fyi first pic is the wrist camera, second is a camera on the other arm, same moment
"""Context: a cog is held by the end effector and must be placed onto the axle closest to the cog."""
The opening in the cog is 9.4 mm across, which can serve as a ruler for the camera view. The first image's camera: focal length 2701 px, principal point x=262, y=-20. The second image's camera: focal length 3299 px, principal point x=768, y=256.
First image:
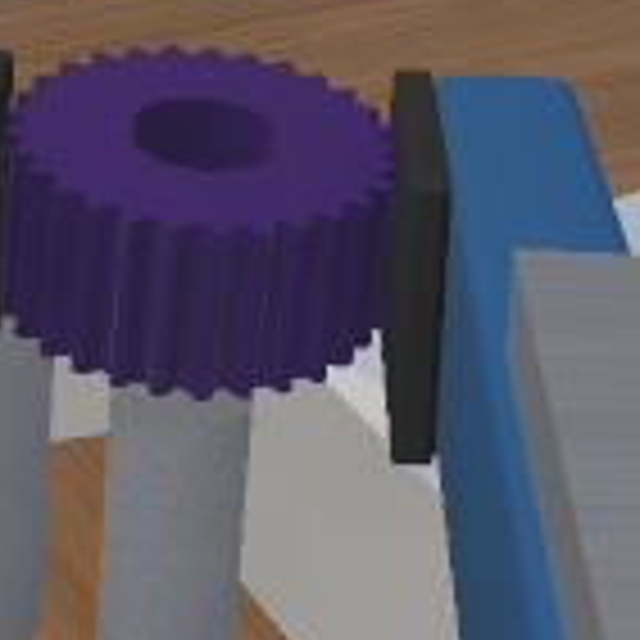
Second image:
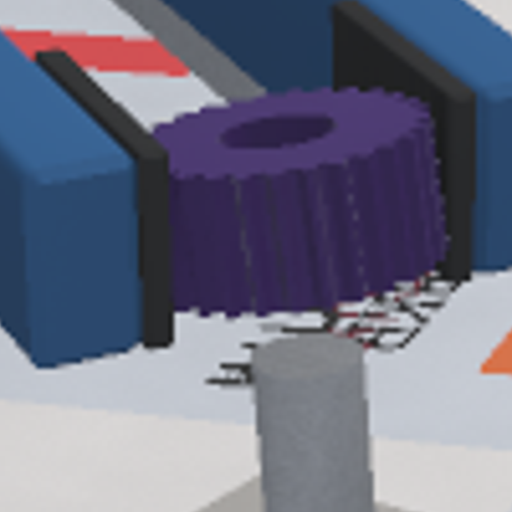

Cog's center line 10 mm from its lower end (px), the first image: x=202, y=152
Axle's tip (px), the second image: x=307, y=355
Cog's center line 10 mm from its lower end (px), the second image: x=279, y=147
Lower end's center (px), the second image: x=297, y=265
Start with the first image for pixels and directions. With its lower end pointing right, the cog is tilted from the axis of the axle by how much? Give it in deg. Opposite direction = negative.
-2
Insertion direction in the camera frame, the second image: [0.02, 0.92, 0.38]
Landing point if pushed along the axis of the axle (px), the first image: x=180, y=399
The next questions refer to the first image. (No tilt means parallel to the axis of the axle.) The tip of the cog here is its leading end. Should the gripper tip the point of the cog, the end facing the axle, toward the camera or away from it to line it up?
Toward the camera
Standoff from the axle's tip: 7.6 mm
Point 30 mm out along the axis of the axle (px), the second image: x=279, y=1
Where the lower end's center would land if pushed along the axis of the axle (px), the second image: x=304, y=351
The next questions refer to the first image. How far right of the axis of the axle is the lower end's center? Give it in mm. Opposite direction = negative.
-0.1
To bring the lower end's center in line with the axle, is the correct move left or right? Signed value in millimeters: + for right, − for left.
0.1
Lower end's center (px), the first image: x=188, y=292
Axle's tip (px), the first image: x=182, y=394
